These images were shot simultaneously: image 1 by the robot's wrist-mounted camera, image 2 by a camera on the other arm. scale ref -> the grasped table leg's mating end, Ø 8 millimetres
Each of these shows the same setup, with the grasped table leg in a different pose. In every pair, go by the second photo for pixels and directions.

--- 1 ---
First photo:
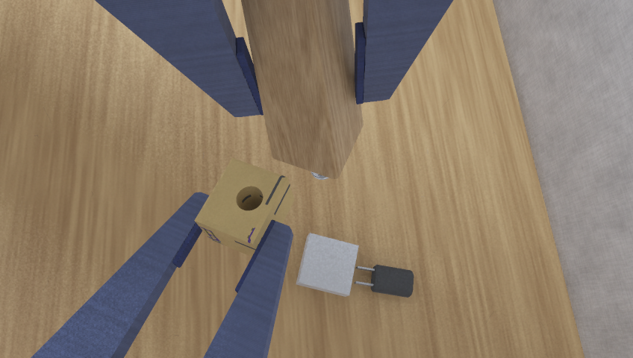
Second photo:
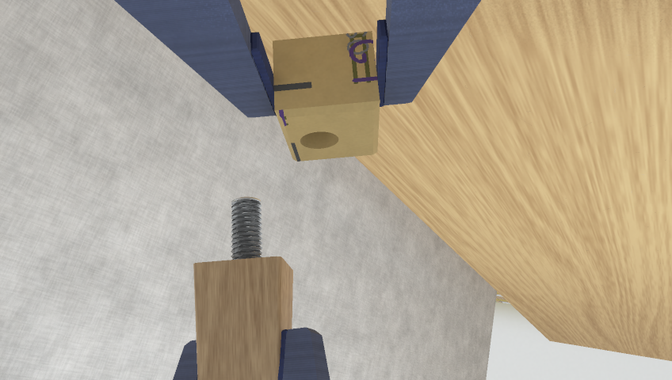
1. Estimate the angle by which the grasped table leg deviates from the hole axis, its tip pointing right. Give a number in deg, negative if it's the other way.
0.0
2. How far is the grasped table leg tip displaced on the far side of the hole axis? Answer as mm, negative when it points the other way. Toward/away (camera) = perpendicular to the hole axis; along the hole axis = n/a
18.1
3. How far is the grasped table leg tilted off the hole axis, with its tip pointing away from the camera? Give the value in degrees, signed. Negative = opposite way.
0.0
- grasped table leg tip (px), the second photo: (246, 201)
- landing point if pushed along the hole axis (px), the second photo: (246, 171)
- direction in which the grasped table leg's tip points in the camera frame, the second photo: [-0.07, -0.94, 0.34]

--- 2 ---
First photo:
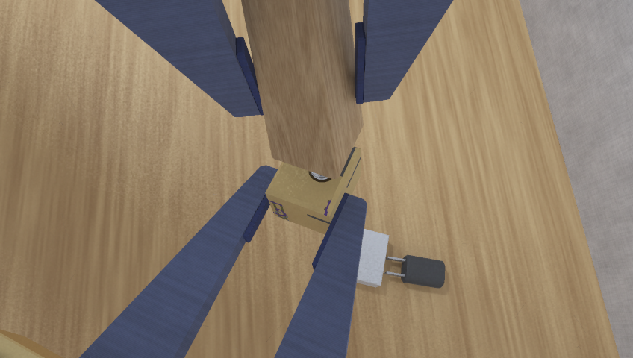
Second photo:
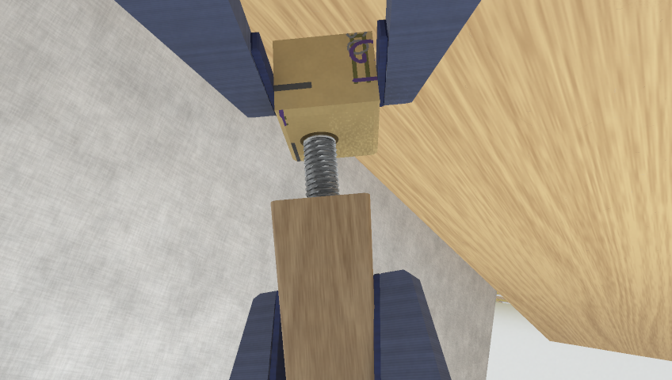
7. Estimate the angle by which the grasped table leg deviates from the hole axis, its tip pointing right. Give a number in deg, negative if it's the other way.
0.0
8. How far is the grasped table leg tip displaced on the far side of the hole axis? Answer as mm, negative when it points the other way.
0.0
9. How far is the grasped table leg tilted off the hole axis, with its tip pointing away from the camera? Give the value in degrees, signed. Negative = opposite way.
0.0
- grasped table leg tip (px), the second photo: (319, 141)
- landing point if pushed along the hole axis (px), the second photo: (319, 140)
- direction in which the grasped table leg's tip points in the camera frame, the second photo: [-0.07, -0.94, 0.34]

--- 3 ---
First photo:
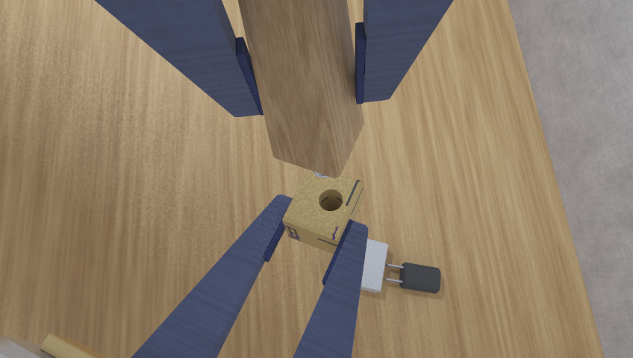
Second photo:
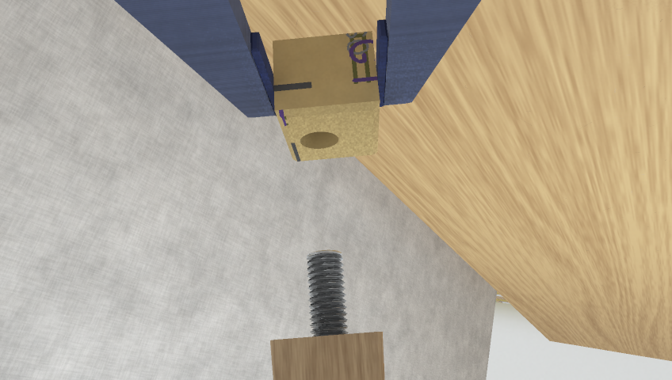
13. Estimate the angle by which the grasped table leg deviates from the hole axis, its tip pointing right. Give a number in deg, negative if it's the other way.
-0.1
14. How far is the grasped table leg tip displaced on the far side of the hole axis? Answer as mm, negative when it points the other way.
-1.8
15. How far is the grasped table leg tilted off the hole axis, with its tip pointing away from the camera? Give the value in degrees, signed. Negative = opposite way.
1.4
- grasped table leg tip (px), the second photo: (324, 254)
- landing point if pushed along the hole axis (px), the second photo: (317, 137)
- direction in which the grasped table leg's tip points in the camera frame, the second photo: [-0.07, -0.93, 0.36]

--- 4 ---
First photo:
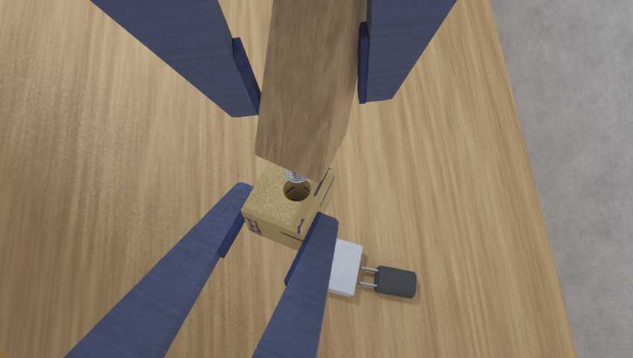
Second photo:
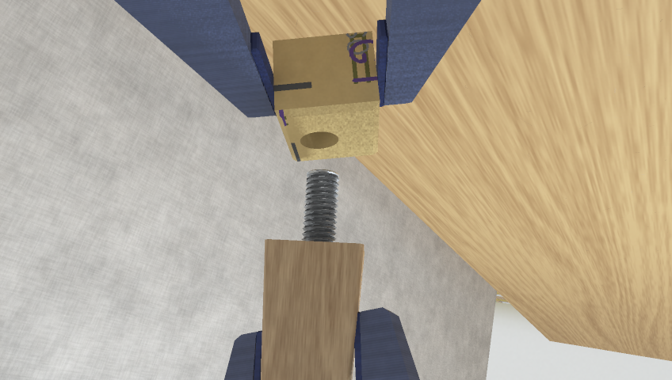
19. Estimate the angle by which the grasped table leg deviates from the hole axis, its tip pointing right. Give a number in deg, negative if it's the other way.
7.1
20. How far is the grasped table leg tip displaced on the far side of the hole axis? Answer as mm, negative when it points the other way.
1.7
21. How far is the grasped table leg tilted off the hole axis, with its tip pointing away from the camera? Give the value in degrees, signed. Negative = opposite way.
-5.5
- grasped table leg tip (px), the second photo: (323, 173)
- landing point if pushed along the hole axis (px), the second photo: (321, 143)
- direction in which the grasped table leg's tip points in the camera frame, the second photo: [0.06, -0.97, 0.25]
